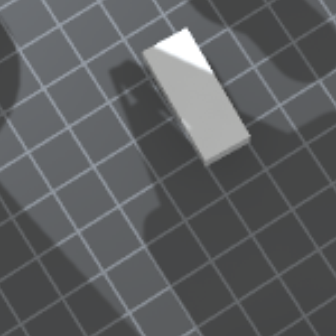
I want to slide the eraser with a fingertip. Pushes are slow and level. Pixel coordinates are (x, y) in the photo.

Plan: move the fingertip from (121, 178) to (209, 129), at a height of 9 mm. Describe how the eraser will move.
It slides, and turns counterclockwise by about 25° (seen from above).
